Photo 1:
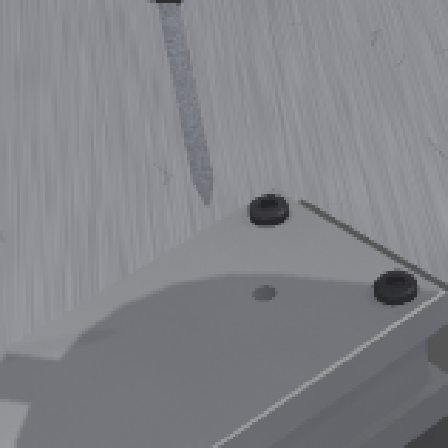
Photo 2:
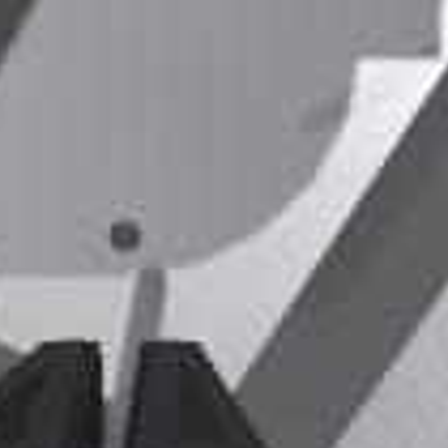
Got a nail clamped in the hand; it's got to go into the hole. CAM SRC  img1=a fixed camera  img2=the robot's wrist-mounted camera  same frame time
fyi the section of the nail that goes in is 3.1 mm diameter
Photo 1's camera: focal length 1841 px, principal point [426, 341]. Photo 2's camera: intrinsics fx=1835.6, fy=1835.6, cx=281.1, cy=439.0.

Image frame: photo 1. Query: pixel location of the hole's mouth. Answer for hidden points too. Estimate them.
[264, 293]
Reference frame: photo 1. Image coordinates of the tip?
[208, 206]
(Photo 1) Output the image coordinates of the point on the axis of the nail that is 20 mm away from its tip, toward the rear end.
[185, 90]
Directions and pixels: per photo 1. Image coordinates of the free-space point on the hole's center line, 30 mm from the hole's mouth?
[236, 129]
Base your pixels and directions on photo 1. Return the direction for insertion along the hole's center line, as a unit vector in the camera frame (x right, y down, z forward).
[0.07, 0.76, 0.65]
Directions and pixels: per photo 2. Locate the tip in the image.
[154, 264]
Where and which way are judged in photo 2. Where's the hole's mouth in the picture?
[125, 236]
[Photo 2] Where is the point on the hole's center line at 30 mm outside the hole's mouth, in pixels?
[101, 348]
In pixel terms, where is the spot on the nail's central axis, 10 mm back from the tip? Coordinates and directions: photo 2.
[148, 302]
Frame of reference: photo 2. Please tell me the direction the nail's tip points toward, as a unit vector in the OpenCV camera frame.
[0.00, -0.45, 0.89]
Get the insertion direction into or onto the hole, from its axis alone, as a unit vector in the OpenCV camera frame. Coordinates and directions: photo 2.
[0.00, -0.46, 0.89]
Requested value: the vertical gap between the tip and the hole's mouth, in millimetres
19.0 mm
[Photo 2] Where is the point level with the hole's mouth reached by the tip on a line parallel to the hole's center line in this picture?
[165, 200]
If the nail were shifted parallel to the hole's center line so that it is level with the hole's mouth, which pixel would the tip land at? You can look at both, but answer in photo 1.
[227, 307]
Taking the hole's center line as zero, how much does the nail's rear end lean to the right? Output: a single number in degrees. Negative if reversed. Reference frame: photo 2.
0
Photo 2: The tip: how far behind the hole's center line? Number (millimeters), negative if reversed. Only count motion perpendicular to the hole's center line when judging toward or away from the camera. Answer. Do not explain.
-5.1
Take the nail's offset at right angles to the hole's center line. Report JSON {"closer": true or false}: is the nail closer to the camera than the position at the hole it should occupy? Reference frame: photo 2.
{"closer": true}
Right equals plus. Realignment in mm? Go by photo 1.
6.0 mm
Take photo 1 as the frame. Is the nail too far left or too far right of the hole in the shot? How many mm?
Left, 6.0 mm
